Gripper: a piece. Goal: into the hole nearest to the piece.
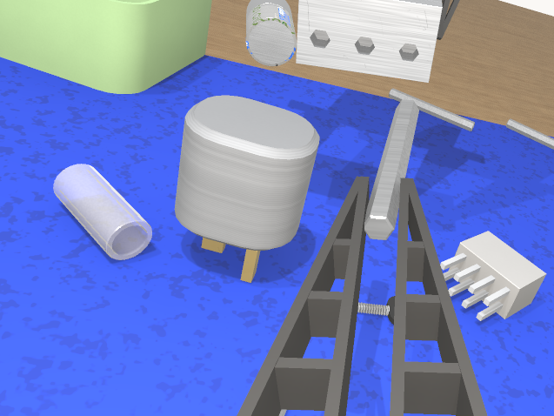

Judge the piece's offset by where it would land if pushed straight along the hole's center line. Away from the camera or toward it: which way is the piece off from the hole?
toward

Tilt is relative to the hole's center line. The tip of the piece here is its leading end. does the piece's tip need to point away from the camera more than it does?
no

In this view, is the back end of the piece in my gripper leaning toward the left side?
Yes

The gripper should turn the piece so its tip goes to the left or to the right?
So the tip goes to the left.

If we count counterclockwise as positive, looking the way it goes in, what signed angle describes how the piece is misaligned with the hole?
7°
